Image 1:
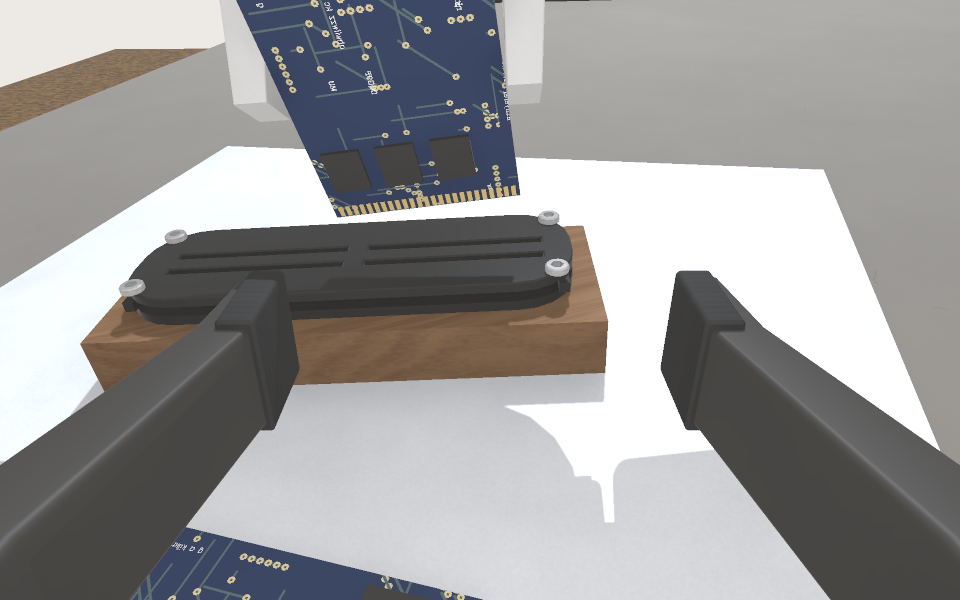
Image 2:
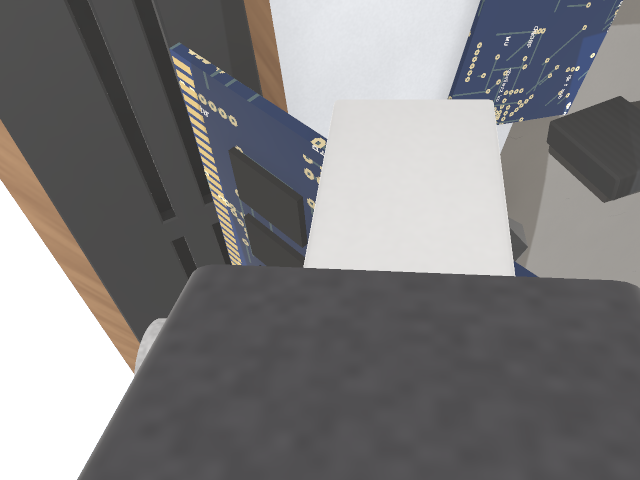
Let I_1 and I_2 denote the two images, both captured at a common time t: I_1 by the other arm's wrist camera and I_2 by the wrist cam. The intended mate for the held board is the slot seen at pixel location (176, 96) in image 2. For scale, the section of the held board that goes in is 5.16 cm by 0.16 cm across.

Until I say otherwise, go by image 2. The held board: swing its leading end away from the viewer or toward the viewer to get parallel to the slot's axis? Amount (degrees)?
Away, 8°

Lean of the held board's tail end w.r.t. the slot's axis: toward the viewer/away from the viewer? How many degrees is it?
Away, 8°

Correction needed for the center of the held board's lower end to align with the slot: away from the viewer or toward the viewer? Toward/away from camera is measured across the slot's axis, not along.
Toward

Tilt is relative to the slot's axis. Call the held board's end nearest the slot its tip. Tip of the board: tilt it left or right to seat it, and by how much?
Right by 19°

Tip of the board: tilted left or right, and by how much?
Left by 19°
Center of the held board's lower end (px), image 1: (427, 205)
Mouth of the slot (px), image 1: (452, 257)
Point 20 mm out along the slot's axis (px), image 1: (446, 194)
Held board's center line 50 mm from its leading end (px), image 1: (378, 41)
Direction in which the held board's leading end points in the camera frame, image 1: [0.15, 0.59, 0.79]
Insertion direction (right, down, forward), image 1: [0.06, 0.83, 0.55]
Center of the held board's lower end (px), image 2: (211, 181)
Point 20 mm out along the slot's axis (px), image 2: (215, 165)
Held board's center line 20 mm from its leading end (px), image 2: (299, 250)
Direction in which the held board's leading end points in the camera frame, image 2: [-0.71, -0.54, 0.44]
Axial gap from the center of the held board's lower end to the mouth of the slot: 16.8 mm
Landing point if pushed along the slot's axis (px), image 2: (180, 124)
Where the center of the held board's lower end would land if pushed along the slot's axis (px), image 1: (433, 257)

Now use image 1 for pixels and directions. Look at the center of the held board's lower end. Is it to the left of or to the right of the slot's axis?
Left

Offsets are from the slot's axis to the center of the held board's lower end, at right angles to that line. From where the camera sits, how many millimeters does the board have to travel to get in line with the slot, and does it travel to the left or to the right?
5.5 mm, to the right
